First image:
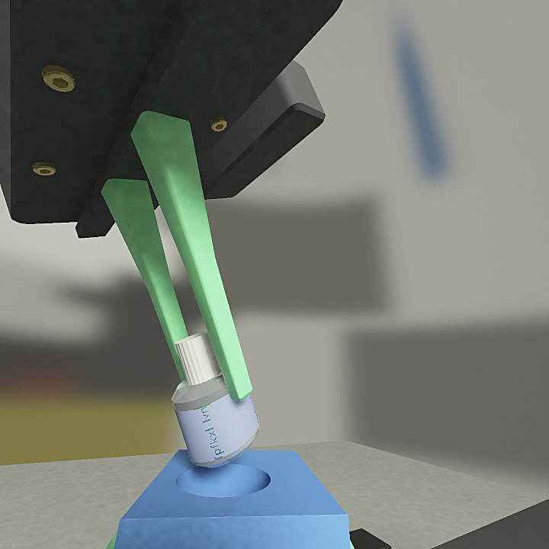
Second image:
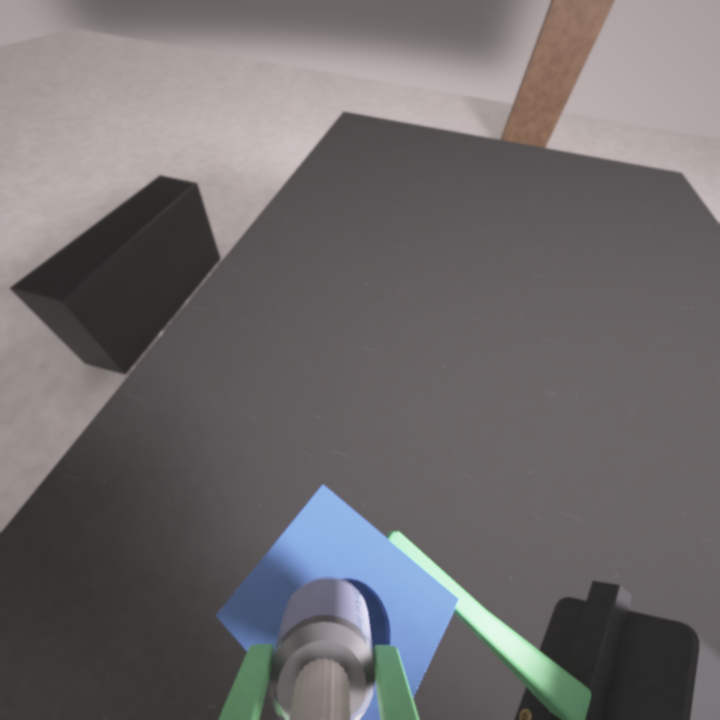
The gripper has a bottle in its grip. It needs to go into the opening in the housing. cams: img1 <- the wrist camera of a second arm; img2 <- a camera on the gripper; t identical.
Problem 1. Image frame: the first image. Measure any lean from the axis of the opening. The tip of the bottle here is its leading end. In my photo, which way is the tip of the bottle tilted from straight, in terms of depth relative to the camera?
Away from the camera

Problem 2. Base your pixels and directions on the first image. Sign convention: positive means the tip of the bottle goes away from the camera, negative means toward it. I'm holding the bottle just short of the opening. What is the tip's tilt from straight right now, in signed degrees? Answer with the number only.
19

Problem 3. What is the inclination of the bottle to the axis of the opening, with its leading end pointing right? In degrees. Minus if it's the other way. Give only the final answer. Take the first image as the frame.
23

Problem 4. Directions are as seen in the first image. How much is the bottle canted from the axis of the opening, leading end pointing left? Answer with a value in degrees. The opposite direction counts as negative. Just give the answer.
-23

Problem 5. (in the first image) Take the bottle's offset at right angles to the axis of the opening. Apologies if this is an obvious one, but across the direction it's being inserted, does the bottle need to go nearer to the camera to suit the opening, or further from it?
nearer

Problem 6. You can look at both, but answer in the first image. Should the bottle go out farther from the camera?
No

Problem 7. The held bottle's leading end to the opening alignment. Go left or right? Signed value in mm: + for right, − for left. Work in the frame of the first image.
-0.2
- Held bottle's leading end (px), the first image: x=228, y=444
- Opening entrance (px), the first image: x=224, y=477
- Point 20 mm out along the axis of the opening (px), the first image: x=232, y=392
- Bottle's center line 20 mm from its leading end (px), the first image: x=206, y=378
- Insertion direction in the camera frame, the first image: [-0.04, 0.92, -0.38]
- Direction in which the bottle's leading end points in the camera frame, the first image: [0.32, 0.95, -0.02]
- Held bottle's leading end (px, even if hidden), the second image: x=326, y=615
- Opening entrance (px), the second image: x=344, y=633
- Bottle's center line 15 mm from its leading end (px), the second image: x=323, y=663
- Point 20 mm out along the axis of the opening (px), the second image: x=347, y=641
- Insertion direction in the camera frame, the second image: [-0.07, 0.58, 0.81]
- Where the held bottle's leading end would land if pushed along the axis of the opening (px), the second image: x=326, y=614
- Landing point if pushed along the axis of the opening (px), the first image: x=225, y=470
